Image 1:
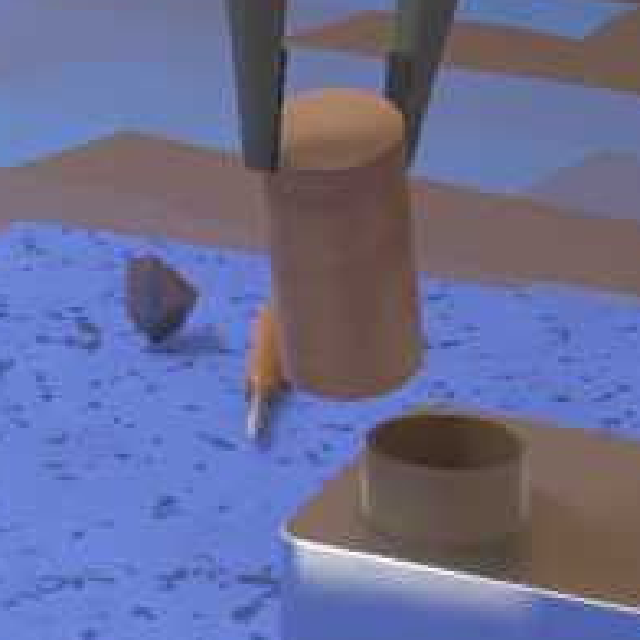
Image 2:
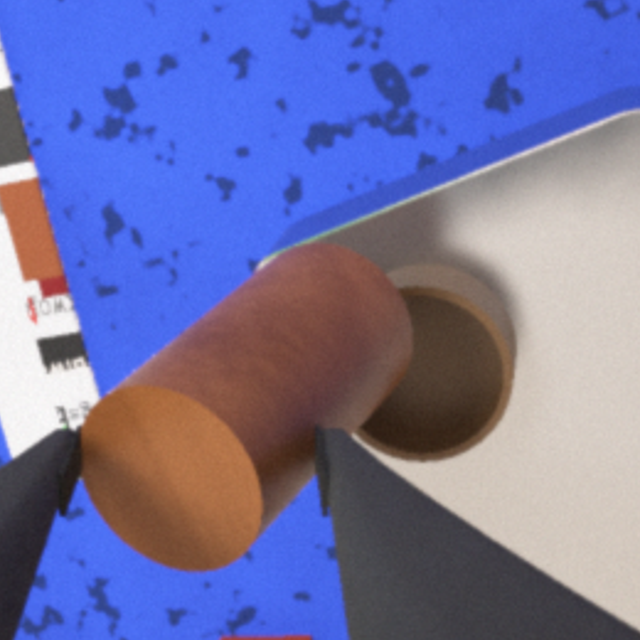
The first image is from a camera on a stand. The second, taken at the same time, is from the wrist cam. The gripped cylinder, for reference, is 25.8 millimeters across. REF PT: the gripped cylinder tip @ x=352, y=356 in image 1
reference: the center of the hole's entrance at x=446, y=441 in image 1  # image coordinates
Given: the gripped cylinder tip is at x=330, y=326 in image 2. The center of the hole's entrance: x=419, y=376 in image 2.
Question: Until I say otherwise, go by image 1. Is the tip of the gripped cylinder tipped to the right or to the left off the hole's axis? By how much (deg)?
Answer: right, 5°
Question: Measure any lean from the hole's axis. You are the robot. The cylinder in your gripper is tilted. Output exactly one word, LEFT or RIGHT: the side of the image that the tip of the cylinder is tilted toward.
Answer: RIGHT
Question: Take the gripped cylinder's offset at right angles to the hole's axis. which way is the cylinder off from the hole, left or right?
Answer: left
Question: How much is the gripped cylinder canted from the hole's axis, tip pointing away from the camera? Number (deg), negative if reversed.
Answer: 17
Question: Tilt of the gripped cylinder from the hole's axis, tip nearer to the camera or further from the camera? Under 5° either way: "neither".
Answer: further
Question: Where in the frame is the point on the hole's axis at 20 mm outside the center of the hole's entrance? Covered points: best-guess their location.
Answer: x=448, y=334
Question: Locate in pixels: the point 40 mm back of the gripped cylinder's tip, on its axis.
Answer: x=331, y=168
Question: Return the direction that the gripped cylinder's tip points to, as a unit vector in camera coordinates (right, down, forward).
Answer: [0.13, 0.88, 0.45]
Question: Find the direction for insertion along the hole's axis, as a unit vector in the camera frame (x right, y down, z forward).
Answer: [0.00, 0.98, 0.19]
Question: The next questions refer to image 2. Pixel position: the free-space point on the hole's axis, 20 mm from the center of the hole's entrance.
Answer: x=405, y=420
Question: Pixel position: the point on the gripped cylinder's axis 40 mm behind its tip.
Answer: x=198, y=451
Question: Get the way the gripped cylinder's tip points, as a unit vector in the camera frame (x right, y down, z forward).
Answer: [0.45, -0.47, 0.76]
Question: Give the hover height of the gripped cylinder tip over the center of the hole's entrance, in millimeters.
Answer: 15 mm
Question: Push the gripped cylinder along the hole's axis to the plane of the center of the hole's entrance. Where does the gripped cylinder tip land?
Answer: x=345, y=297
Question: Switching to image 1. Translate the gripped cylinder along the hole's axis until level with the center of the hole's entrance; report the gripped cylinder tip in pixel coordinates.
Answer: x=351, y=437
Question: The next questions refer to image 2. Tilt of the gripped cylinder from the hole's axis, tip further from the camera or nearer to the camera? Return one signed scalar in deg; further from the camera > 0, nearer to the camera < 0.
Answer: -13
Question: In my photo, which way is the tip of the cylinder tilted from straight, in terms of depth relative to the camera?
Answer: Toward the camera
